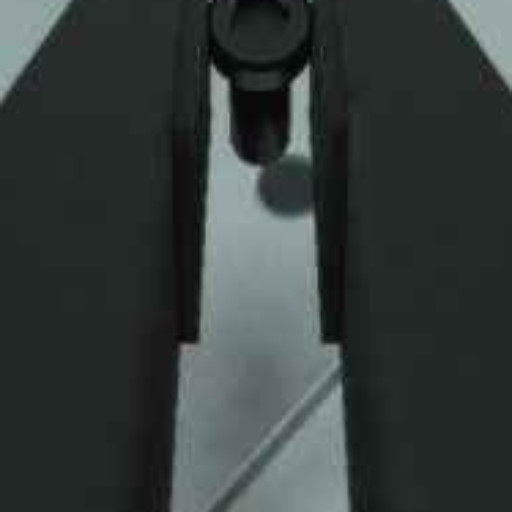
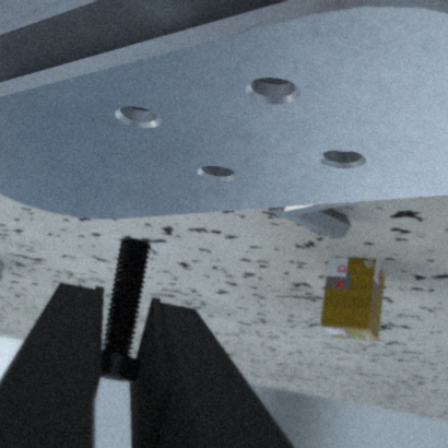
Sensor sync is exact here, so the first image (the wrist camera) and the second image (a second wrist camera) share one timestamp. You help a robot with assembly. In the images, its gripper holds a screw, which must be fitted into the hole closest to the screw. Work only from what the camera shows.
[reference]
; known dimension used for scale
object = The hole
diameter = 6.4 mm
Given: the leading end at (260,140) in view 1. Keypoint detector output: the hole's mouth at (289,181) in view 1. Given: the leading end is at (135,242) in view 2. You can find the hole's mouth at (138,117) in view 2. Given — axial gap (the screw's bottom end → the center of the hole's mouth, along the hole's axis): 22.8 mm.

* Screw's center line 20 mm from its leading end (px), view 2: (113,367)
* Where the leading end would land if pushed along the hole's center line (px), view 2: (159,108)
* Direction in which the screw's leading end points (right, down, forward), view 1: [0.00, 0.50, 0.87]
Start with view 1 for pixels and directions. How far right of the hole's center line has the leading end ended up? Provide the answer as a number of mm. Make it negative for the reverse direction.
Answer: -3
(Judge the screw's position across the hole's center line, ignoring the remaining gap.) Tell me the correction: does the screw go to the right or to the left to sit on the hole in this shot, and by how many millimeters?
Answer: To the right, 3 millimeters
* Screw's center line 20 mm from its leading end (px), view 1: (260,29)
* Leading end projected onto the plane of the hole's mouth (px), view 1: (260,232)
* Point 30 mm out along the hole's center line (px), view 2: (106,288)
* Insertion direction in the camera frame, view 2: [0.18, -0.97, 0.17]
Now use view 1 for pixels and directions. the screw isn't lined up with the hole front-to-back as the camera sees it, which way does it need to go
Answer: back, away from the camera
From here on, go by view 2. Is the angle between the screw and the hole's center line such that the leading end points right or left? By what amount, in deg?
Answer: 0°
